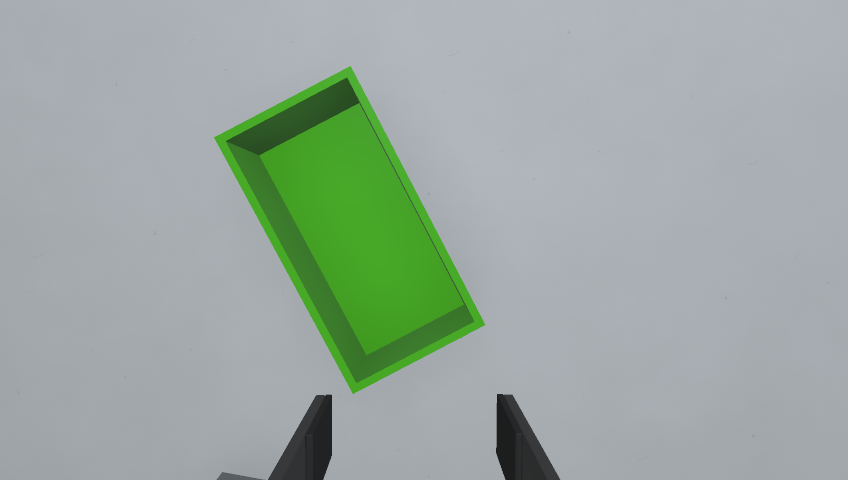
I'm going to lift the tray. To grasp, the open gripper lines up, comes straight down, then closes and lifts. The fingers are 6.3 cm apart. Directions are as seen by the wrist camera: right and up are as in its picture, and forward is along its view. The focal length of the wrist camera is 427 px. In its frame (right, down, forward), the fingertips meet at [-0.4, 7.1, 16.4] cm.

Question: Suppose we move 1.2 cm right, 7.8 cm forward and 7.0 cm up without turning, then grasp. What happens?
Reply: It's held firmly, and lifts cleanly.

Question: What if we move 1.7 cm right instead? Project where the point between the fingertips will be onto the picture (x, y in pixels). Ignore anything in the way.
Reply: [460, 424]

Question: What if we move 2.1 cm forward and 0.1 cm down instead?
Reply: [415, 404]

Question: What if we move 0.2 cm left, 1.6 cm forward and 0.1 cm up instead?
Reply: [410, 404]

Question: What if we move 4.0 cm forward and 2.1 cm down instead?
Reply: [416, 432]
